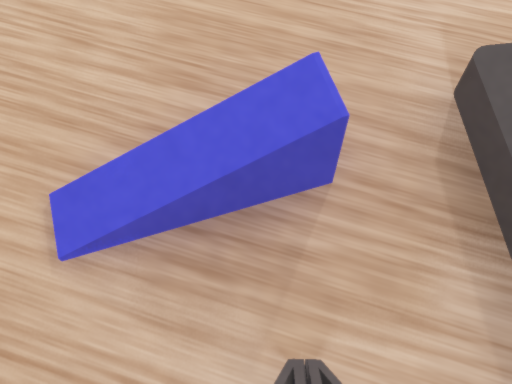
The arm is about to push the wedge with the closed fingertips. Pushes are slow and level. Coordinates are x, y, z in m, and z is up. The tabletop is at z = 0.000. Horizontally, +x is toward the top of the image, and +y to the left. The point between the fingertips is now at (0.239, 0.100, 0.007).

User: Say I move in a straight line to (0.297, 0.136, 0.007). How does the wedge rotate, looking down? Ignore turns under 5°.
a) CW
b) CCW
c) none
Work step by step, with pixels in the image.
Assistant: The push goes from (304, 372) to (180, 177).
In the image, it goes mostly up.
The center of mass is at (227, 159). Projected to the push's height, it's at (228, 169).
The push's line passes left of the center of mass.
Pushing up, left of the center of mass, turns it clockwise.
Answer: a
